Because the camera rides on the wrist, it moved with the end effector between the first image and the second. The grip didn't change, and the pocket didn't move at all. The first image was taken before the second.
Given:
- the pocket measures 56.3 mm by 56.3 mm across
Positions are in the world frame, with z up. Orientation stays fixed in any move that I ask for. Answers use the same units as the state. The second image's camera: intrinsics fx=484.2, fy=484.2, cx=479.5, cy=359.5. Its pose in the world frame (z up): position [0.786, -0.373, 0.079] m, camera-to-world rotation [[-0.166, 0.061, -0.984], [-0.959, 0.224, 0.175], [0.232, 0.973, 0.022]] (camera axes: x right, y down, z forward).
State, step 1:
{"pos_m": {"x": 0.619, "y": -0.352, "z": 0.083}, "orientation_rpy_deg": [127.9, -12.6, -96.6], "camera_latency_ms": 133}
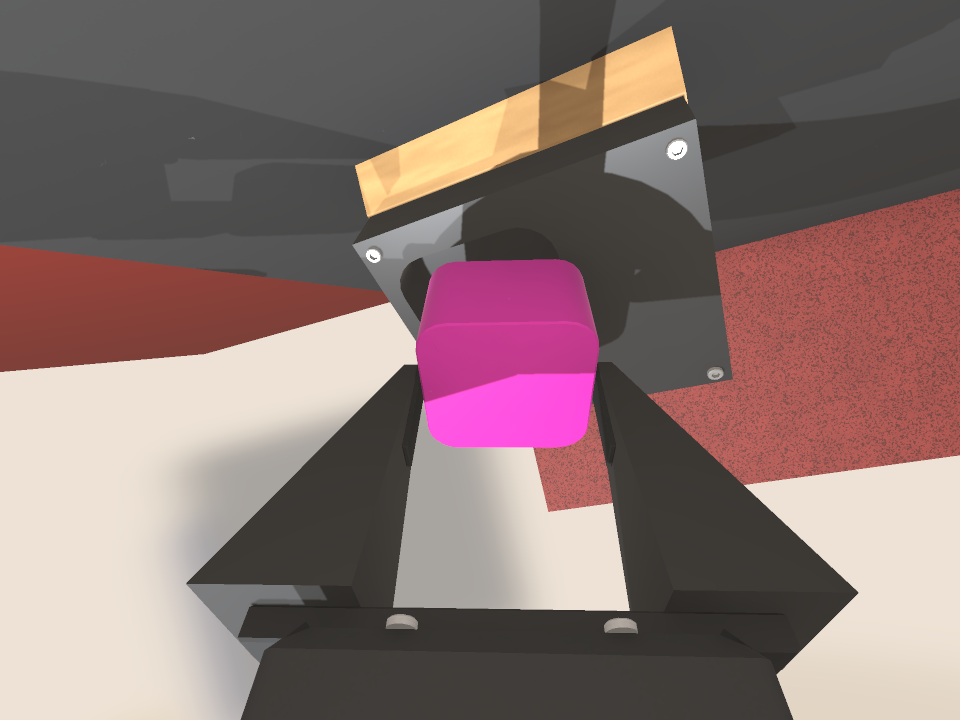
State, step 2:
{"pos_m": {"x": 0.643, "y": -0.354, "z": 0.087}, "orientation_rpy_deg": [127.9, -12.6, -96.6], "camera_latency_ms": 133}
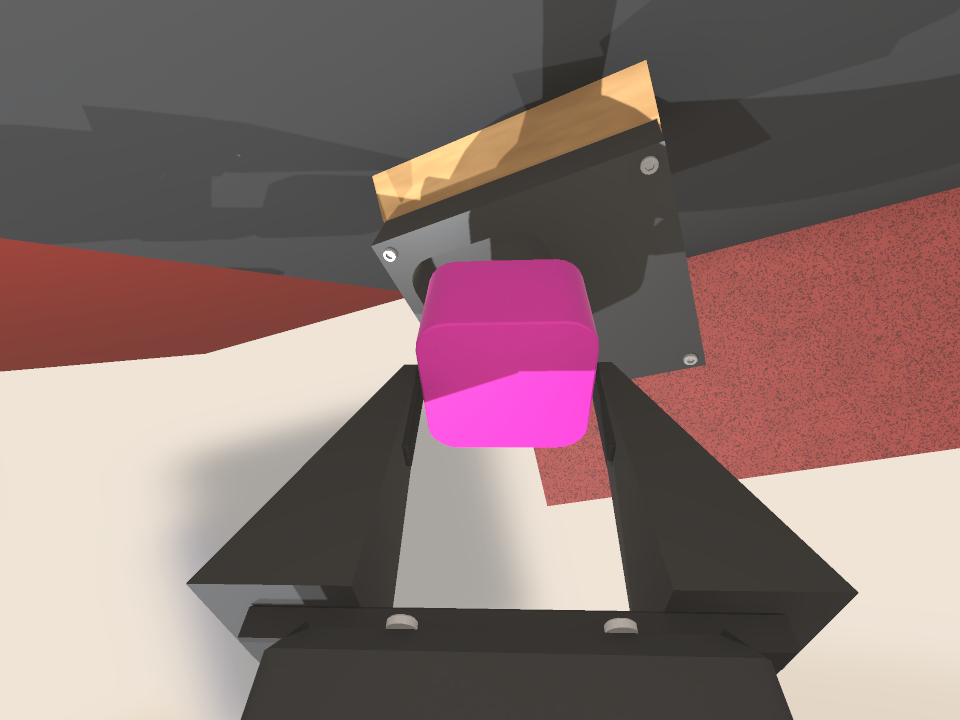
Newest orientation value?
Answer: [127.9, -12.6, -96.6]

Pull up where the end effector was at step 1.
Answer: {"x": 0.619, "y": -0.352, "z": 0.083}
